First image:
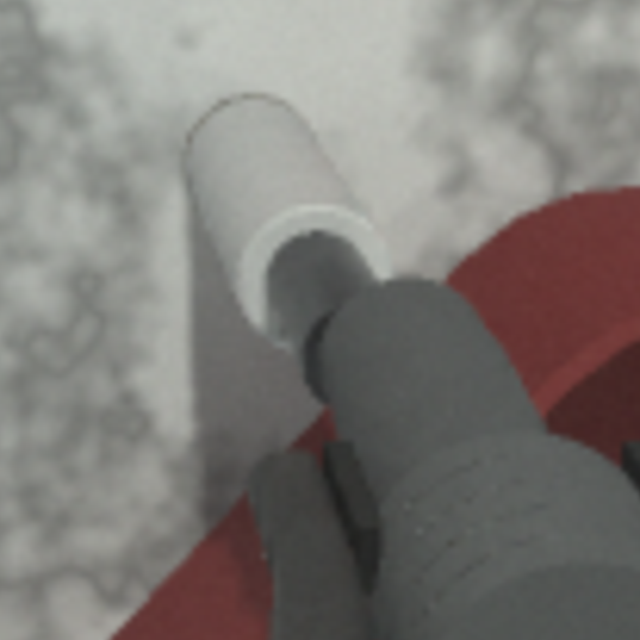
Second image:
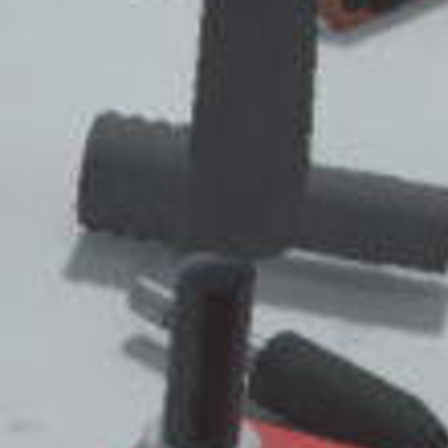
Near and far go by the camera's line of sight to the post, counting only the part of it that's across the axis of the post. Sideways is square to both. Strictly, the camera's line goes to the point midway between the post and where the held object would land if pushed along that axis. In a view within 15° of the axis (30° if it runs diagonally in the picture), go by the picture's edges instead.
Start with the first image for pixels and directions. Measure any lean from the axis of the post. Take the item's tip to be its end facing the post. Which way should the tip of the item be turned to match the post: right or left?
Left
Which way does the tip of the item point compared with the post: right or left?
Right
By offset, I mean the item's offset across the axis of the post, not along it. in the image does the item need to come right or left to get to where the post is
left
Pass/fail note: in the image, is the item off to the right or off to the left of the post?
Off to the right
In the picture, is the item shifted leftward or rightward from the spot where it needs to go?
It's shifted rightward.
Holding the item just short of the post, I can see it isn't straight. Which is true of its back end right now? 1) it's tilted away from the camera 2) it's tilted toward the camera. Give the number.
1
